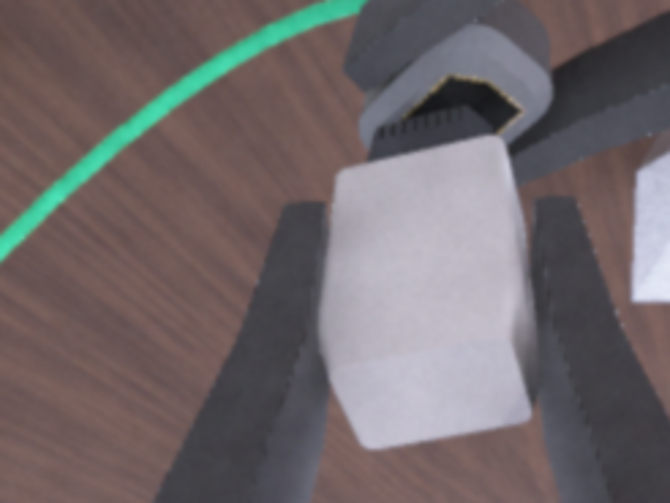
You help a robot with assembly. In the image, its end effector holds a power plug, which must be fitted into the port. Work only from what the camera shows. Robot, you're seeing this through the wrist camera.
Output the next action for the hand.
Tilt the power plug's back end 3 deg to the left and 5 deg away from the viewer, pivoting on its tip. Roll it 34 deg anticlockwise, as seen from its back end. Move the power plug 2 mm to the right and 1 mm toward the viewer. Then guide it straight in.
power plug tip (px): (431, 147)
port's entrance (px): (448, 128)
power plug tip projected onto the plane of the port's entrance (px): (432, 133)
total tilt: 6 deg
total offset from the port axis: 3 mm
